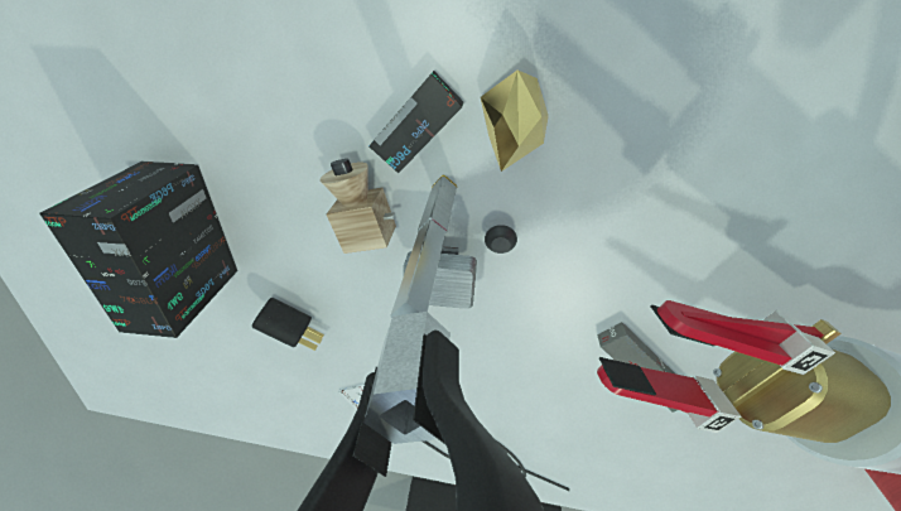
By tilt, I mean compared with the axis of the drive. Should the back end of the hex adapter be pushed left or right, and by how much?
Left, 3.4°

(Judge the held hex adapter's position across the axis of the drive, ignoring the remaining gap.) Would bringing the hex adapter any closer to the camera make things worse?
Yes

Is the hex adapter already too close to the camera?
Yes

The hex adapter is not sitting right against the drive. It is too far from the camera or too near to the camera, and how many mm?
Too near to the camera, by 1.8 mm.

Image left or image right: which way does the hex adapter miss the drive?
Image right

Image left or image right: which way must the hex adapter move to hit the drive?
Image left

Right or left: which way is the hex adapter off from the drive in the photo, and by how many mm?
Right, 6.0 mm

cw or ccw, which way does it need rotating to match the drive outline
ccw

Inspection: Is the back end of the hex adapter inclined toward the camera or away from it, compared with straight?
The back end is inclined 7.4° toward the camera.

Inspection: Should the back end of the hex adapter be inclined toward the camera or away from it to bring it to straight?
The back end should be inclined 7.4° away from the camera.
